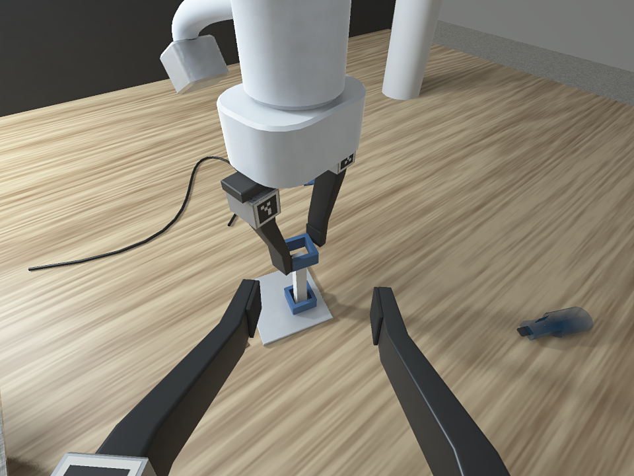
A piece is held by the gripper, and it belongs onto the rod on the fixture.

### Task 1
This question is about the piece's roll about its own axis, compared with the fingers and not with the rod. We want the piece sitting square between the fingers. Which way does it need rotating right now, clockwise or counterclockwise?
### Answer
It needs rotating counterclockwise, by 24°.

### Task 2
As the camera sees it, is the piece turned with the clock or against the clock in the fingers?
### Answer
with
